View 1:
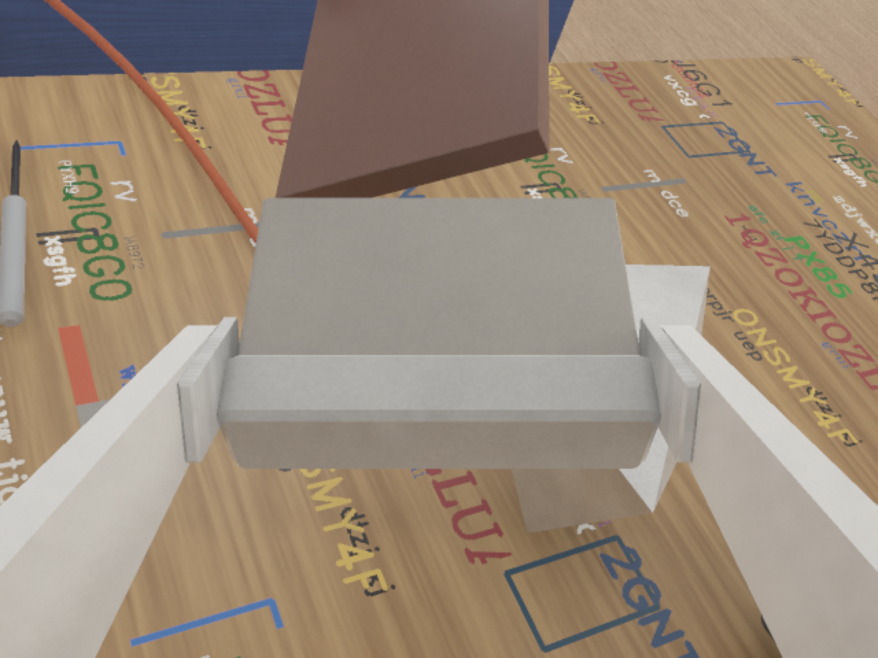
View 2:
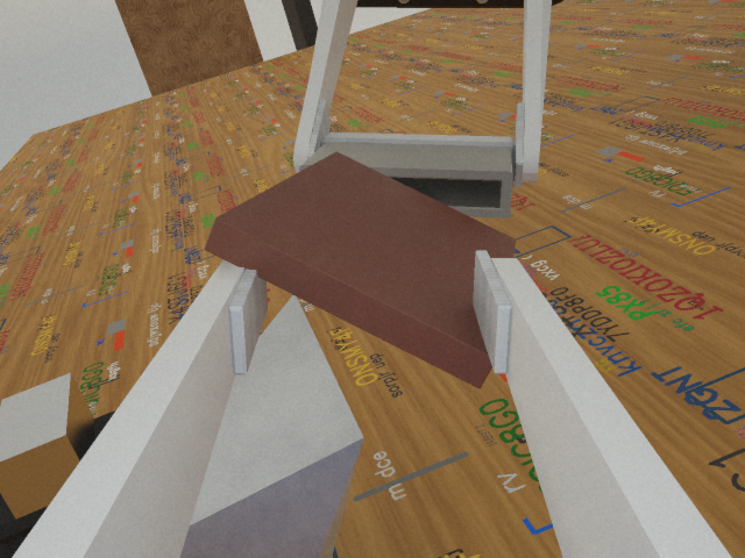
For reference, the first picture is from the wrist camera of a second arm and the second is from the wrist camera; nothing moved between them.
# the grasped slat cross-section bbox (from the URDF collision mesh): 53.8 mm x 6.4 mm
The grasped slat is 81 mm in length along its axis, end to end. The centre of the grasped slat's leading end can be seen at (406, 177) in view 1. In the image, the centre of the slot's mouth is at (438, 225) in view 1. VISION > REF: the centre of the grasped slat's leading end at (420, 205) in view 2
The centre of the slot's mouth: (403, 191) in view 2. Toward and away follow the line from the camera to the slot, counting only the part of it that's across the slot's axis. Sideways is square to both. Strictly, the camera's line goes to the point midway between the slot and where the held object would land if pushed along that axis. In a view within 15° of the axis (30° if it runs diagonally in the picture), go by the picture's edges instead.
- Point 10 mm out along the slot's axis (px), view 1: (438, 185)
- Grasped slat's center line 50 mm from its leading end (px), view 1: (425, 6)
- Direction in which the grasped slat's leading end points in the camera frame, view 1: [-0.06, 0.83, -0.55]
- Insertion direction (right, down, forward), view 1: [0.00, 0.80, -0.60]
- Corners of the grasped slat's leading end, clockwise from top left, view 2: (336, 151), (516, 239), (505, 259), (327, 172)
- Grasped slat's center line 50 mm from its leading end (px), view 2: (383, 255)
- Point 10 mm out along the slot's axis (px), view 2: (399, 200)
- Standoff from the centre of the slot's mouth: 12.7 mm
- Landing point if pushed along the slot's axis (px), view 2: (424, 193)
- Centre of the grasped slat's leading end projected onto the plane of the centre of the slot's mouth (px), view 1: (404, 226)
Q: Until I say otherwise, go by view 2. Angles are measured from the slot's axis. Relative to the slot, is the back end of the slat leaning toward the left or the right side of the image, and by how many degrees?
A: Toward the left side, 5 degrees
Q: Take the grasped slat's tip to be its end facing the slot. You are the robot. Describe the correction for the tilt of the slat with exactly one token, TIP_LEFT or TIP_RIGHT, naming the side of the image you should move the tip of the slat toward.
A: TIP_LEFT
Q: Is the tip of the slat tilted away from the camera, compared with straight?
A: Yes
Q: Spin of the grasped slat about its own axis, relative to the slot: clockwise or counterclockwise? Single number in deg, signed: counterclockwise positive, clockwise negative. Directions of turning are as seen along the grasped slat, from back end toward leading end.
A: -23
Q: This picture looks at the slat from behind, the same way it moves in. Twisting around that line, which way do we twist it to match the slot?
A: Counterclockwise.
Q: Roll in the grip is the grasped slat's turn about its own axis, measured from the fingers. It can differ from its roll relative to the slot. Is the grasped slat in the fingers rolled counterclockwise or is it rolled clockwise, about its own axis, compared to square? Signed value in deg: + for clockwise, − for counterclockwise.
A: 24
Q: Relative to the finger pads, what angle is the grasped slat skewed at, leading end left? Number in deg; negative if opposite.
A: -13
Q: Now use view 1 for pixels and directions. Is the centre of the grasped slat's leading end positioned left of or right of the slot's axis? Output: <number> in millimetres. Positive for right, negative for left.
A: -6.1
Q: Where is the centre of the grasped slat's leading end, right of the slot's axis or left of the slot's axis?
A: Left
